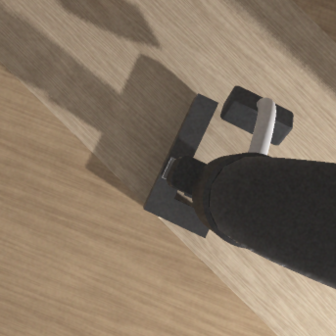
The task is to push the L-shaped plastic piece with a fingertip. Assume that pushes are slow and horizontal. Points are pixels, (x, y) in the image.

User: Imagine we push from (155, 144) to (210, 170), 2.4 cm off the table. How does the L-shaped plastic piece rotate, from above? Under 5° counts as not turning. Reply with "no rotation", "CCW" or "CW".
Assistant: CW
